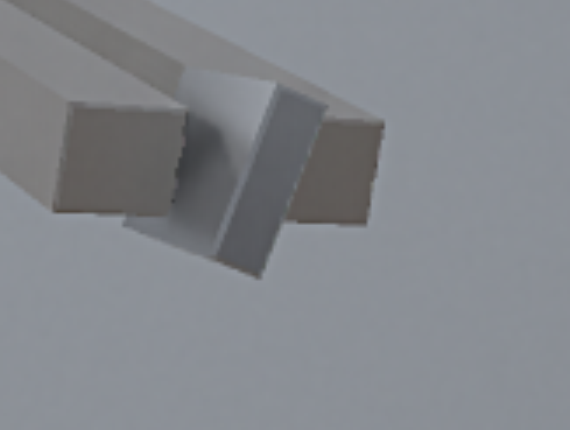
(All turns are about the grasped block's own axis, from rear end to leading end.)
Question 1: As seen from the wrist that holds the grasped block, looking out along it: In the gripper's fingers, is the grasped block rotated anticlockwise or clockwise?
anticlockwise
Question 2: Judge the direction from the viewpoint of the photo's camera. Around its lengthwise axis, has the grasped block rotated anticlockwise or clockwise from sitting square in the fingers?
clockwise
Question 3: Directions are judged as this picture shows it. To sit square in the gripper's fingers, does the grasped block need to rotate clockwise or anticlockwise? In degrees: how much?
anticlockwise, 18°
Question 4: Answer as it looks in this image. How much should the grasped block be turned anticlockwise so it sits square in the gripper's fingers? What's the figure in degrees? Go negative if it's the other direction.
18
